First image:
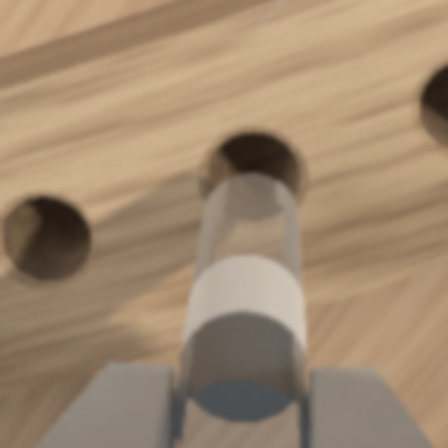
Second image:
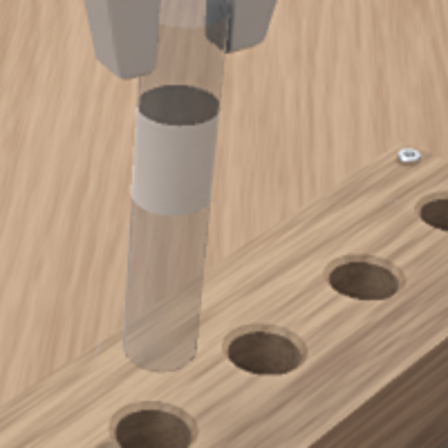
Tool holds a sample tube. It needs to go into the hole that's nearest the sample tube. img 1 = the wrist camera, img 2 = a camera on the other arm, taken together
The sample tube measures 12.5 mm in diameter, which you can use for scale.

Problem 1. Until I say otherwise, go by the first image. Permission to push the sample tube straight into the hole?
Yes. It's lined up and straight, so slide it straight in.
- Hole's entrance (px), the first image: (253, 178)
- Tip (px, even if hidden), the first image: (251, 216)
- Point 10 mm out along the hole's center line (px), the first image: (252, 200)
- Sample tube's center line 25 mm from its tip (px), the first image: (247, 285)
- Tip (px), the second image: (158, 351)
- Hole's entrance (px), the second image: (153, 429)
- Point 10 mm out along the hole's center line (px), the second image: (156, 386)
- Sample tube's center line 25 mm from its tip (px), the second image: (168, 230)
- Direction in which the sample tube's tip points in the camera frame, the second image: [0.05, 0.77, 0.63]
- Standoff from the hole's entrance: 0.018 m
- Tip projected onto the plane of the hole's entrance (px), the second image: (152, 429)
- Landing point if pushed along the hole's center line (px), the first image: (253, 177)
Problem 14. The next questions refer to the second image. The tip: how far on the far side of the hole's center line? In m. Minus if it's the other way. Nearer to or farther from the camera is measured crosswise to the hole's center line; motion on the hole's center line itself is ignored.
0.000
